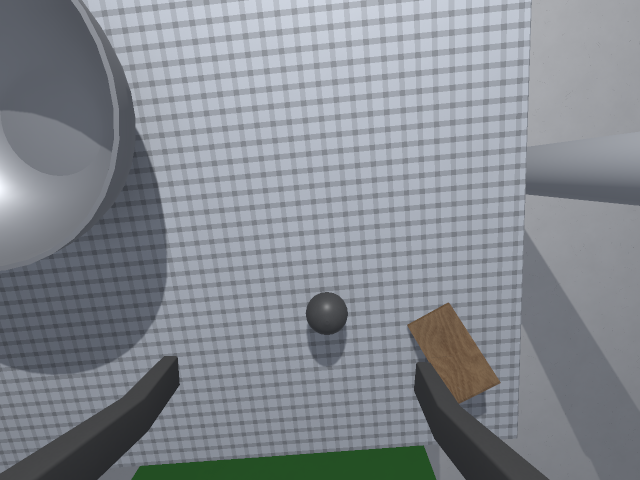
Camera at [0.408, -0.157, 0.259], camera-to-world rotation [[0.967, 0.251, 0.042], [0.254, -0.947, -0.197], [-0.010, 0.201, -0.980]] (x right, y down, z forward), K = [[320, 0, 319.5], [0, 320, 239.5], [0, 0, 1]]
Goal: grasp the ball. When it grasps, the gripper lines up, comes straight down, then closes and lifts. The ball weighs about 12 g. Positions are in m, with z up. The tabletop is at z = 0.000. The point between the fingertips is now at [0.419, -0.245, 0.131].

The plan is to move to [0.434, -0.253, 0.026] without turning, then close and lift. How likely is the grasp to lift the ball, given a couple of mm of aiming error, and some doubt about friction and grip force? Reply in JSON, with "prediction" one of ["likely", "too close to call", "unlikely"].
{"prediction": "too close to call"}
